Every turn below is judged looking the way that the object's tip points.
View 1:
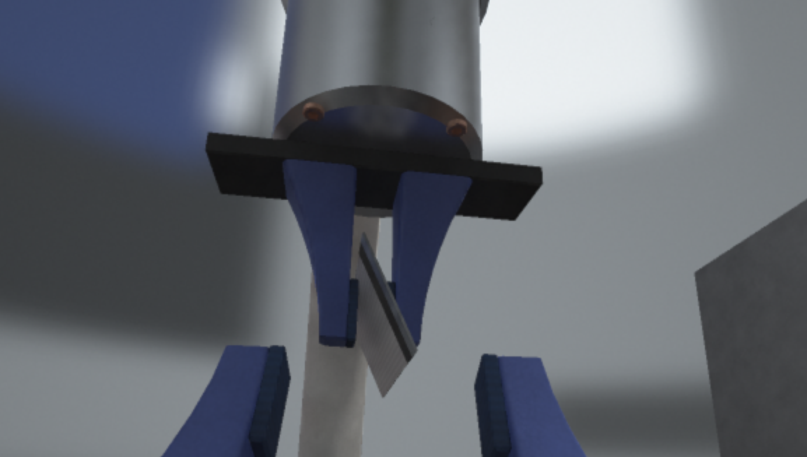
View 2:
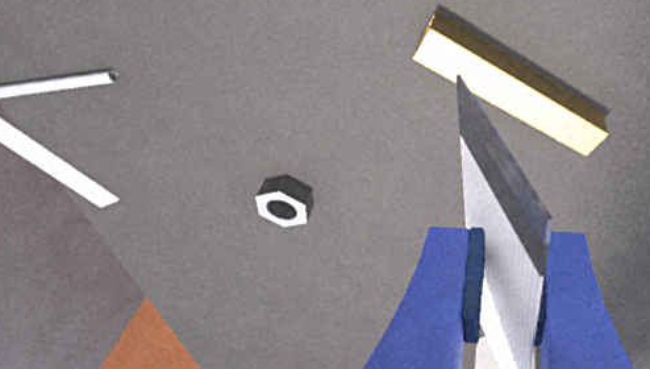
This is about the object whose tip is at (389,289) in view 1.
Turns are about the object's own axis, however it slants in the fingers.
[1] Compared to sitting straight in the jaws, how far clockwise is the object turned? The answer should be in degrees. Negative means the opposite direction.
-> 25
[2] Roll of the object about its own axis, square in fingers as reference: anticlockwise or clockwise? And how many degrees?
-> 25 degrees clockwise
